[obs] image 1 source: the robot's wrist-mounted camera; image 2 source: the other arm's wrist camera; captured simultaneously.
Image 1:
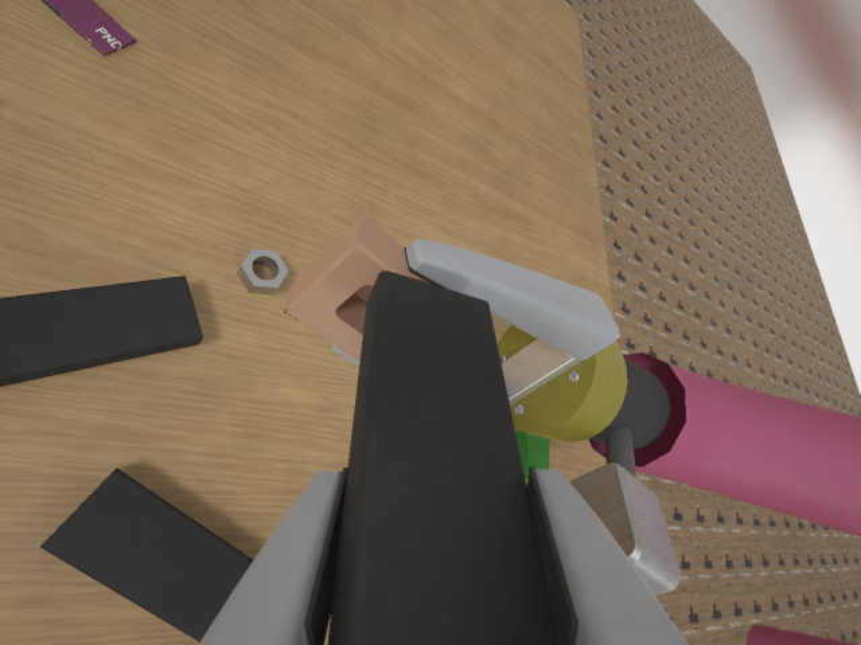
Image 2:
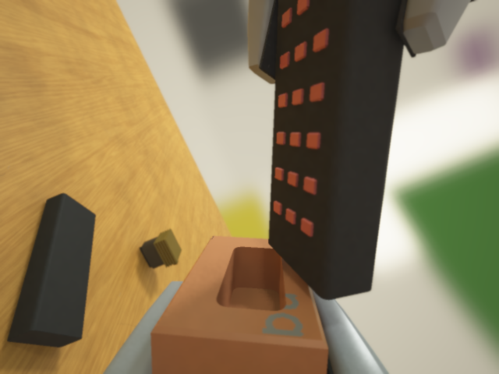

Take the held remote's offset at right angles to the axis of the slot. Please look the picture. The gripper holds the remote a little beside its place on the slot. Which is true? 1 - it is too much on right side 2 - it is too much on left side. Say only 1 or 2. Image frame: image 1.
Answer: 1
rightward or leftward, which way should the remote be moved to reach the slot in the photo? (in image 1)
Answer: leftward
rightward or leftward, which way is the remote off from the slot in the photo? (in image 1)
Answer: rightward
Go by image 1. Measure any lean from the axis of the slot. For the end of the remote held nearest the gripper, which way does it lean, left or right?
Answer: right
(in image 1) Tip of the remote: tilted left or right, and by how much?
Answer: Left by 2°
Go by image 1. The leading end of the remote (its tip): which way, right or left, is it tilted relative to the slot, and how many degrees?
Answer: Left, 2°
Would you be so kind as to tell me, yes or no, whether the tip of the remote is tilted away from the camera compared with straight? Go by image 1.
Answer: No
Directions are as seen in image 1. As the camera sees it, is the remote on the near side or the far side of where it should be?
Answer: the near side
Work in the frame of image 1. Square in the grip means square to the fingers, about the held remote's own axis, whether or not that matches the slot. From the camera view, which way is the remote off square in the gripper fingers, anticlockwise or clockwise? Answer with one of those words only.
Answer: clockwise
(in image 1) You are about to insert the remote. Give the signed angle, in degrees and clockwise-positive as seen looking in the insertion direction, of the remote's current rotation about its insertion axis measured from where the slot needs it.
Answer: -24°
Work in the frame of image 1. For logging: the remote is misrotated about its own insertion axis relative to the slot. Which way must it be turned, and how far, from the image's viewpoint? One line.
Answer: clockwise 24 degrees
